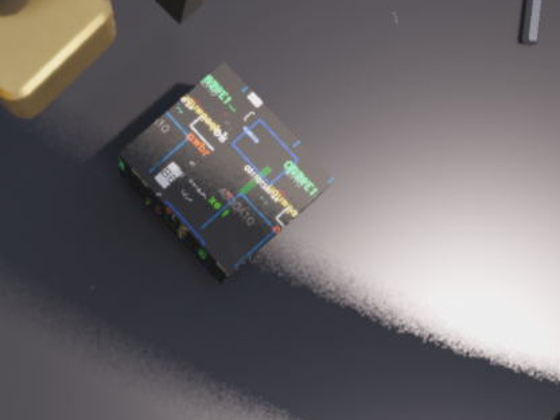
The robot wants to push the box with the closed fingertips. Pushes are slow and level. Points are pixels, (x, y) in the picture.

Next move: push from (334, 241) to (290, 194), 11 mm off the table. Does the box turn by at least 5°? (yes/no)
yes
